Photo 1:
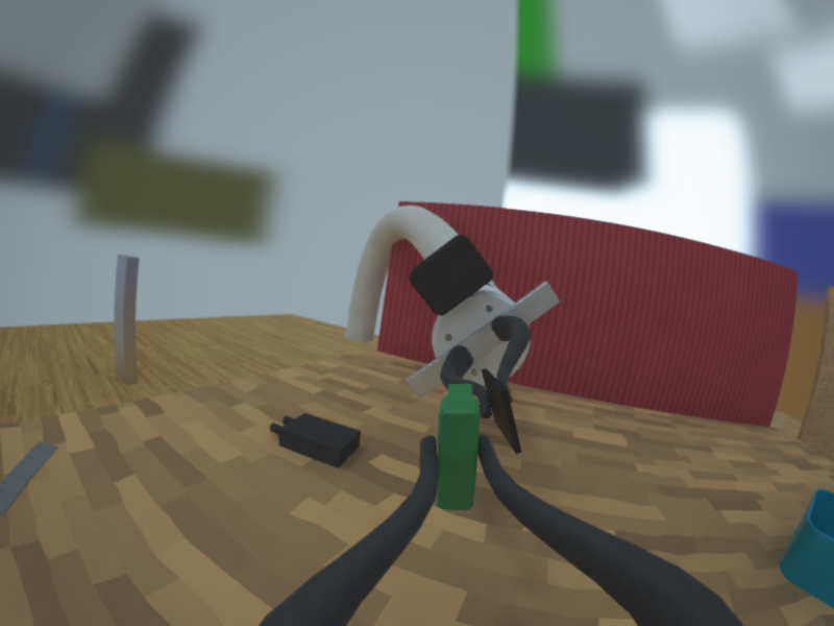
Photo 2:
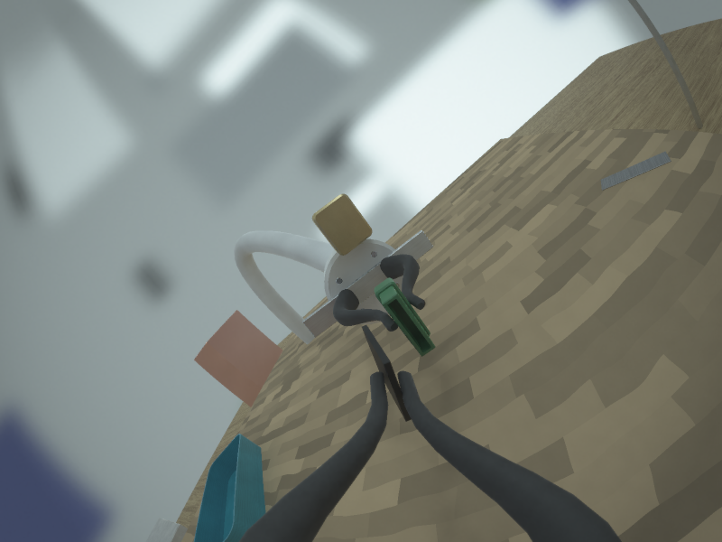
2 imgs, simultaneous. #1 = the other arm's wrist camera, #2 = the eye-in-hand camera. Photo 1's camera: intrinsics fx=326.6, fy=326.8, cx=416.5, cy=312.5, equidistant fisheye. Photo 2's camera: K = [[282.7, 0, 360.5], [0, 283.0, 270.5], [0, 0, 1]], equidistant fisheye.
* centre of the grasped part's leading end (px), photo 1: (512, 423)
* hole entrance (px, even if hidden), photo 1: (459, 425)
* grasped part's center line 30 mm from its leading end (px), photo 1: (491, 396)
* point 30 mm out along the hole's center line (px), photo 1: (460, 392)
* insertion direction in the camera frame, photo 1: [-0.14, 0.12, -0.98]
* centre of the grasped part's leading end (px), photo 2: (374, 351)
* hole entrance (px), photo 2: (410, 327)
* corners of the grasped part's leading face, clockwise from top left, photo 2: (361, 326), (366, 324), (385, 373), (380, 375)
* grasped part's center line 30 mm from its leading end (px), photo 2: (396, 390)
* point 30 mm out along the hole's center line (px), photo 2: (429, 363)
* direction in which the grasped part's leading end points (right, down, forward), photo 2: [-0.19, -0.14, 0.97]
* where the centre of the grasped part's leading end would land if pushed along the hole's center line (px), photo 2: (373, 350)
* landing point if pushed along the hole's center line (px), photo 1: (512, 424)
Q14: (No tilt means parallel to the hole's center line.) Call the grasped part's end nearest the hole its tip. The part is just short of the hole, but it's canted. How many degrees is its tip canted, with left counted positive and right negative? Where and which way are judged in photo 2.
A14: +9°
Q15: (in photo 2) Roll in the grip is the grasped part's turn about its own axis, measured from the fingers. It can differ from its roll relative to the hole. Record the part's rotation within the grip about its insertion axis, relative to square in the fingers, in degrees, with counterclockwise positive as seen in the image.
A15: +20°
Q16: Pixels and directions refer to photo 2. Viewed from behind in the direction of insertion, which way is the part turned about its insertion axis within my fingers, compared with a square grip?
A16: Anticlockwise
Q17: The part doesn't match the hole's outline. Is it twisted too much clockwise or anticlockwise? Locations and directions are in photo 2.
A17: clockwise
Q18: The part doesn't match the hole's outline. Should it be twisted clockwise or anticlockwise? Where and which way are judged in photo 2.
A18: anticlockwise
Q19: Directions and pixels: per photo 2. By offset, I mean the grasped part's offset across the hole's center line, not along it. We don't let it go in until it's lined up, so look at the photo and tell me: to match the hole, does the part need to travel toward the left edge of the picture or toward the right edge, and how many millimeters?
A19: Toward the right edge, 17 mm
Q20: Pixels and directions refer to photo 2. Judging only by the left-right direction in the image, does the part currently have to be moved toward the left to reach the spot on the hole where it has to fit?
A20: No
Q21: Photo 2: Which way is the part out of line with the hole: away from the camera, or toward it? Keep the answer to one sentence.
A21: It is out of line away from the camera.
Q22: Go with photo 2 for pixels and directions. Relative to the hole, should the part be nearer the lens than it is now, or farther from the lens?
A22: Nearer
